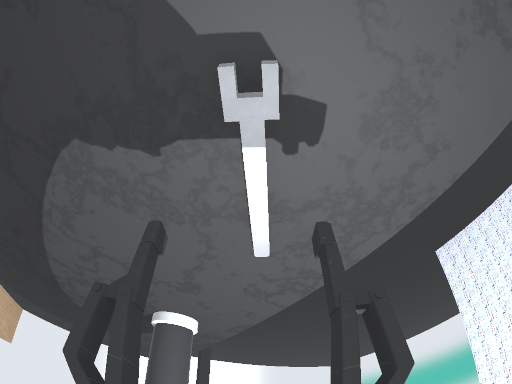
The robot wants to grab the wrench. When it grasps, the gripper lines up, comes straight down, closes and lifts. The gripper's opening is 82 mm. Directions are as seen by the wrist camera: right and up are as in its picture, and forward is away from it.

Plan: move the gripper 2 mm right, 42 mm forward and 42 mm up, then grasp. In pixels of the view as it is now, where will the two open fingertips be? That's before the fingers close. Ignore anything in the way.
[187, 162] and [302, 162]

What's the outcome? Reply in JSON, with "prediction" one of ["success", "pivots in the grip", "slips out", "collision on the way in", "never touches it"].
{"prediction": "success"}

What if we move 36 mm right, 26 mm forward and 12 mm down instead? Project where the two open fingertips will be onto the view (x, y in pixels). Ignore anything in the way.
[233, 242] and [355, 240]

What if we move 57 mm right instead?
[268, 230] and [403, 226]
